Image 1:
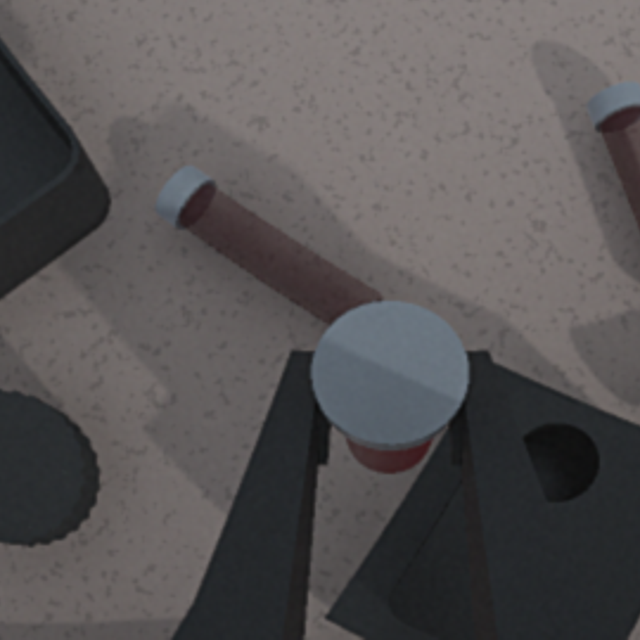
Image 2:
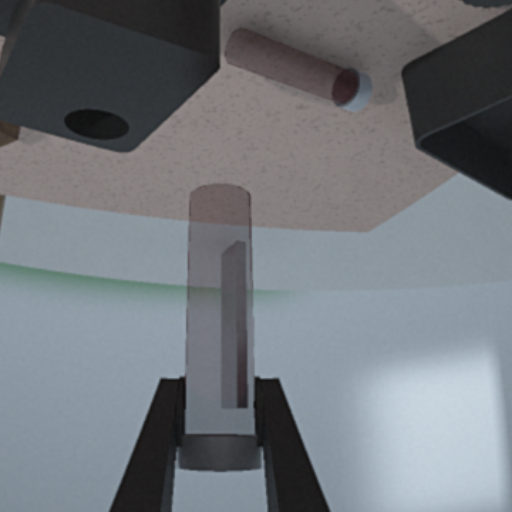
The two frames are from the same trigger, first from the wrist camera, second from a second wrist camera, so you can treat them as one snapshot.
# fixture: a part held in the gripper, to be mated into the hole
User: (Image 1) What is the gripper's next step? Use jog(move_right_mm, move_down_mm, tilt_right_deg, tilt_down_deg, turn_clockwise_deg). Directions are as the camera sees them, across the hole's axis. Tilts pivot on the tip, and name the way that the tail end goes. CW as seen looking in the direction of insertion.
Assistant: jog(39.8, 6.0, 0, -1, 0)
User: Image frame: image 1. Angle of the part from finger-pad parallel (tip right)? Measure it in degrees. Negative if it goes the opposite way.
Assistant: -0.1
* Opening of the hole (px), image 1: [556, 462]
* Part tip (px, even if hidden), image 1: [389, 435]
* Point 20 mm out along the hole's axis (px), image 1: [569, 452]
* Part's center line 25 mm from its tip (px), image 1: [389, 421]
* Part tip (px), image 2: [220, 193]
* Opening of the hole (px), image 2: [96, 125]
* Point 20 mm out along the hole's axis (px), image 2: [89, 182]
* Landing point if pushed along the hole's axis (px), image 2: [220, 135]
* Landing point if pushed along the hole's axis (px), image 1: [389, 446]
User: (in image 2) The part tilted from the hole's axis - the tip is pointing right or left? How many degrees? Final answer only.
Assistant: Right, 0.2°
